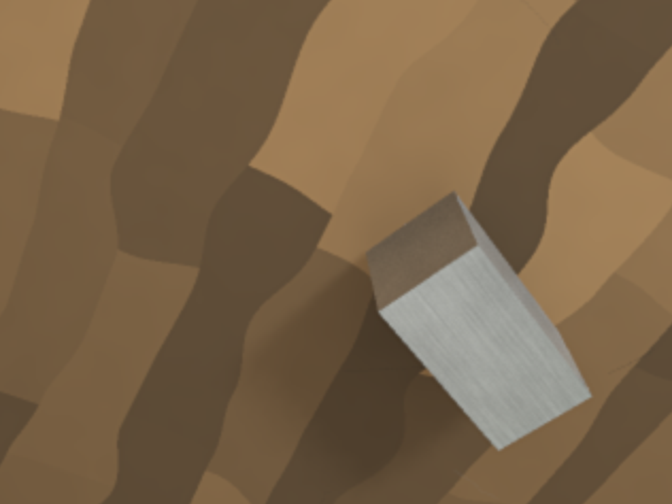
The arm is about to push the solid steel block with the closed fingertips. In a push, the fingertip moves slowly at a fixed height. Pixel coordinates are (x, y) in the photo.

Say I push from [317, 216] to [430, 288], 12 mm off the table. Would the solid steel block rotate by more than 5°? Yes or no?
No
